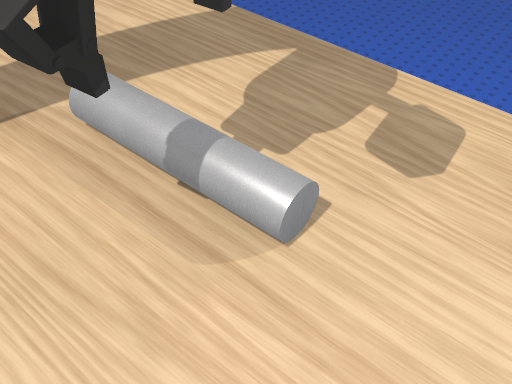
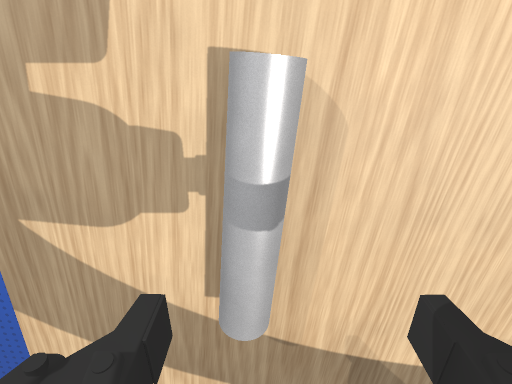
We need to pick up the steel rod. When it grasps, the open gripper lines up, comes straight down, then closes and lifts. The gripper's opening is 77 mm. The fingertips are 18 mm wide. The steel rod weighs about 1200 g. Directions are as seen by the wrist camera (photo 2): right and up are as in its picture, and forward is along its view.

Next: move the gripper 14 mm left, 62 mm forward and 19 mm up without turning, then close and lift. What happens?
It slips out of the fingers as they lift.

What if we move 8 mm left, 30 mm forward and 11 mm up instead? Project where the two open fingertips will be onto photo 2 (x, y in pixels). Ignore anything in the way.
(174, 257) and (354, 258)
